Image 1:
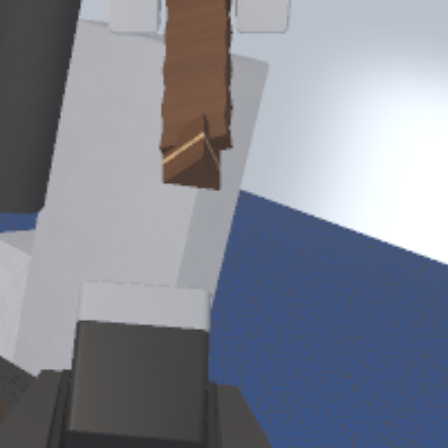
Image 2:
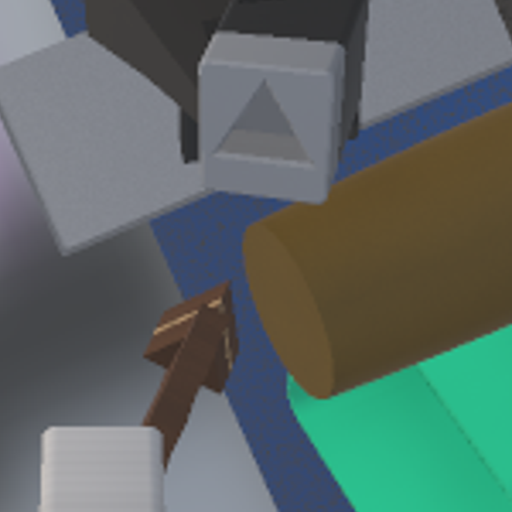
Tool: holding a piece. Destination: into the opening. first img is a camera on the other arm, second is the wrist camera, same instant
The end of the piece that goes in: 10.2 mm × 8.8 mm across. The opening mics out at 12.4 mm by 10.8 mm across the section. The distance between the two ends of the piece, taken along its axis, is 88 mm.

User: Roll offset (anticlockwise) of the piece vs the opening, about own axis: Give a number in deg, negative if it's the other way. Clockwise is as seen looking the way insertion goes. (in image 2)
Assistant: -22
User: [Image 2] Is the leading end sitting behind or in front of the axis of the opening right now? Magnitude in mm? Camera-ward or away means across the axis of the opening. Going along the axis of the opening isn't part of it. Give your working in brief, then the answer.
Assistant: Image 2: leading end at (211, 311), opening at (263, 135)
Image 1: leading end at (195, 177), opening at (143, 312)
Let g be the gap along the axis, d the offset away from image 2's camera, and s the offset to the right in image 2
s ≈ 2.4 mm
In image 2 it looks 20.9 mm out along the axis: 0.57 g + 0.82 d - 0.01 s = 20.9
In image 1 it looks 23.2 mm out along the axis: 0.86 g + 0.15 d - 0.48 s = 23.2
Solving: g = 27.2 mm, d = 6.6 mm
=> 6.6 mm behind
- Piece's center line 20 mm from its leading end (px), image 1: (197, 86)
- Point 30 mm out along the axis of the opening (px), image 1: (154, 159)
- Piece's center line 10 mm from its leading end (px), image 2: (188, 365)
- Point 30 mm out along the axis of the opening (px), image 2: (203, 280)
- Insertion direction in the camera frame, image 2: [0.31, -0.73, 0.61]
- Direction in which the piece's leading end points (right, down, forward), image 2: [0.32, -0.71, 0.63]
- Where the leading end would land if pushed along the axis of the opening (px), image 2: (264, 181)
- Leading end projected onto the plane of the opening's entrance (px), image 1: (188, 316)
